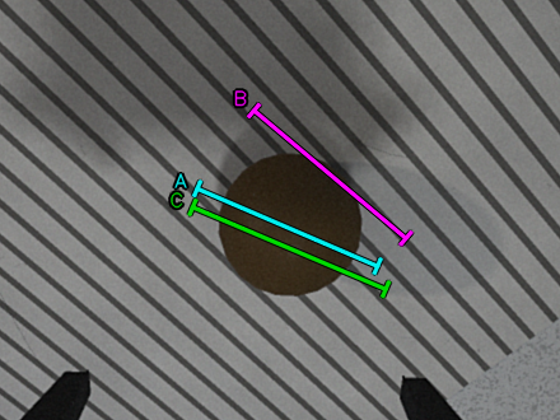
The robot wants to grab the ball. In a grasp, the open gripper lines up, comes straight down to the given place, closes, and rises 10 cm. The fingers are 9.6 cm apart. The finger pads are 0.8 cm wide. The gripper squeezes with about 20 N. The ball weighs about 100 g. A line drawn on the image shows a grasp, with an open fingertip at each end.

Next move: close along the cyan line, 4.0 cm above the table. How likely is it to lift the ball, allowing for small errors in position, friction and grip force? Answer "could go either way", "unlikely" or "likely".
likely
